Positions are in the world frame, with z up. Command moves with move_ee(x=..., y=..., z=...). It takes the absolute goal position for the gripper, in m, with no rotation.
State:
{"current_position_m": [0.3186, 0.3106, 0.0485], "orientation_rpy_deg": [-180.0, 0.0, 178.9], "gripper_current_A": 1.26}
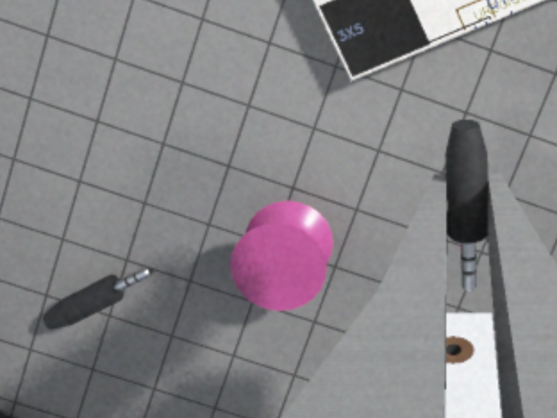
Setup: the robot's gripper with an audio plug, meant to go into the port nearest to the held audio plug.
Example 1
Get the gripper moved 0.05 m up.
move_ee(x=0.3186, y=0.3106, z=0.0985)

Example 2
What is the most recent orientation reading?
[-180.0, 0.0, 178.9]
